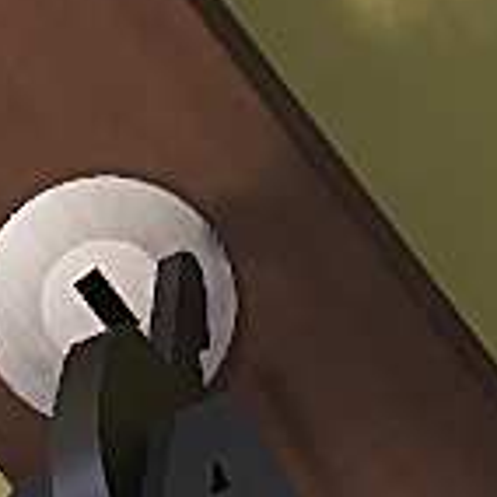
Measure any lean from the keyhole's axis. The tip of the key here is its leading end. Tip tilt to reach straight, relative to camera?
10° away from the camera.

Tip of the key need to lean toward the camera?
No

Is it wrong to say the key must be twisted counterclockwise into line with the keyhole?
No

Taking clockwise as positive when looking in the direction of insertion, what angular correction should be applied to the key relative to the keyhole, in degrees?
-11°

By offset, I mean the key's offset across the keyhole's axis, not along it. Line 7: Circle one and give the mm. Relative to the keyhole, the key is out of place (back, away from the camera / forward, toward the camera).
Forward, toward the camera, 6.7 mm

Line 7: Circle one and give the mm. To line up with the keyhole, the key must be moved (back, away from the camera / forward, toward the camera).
Back, away from the camera, 6.7 mm

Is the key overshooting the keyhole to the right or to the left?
right
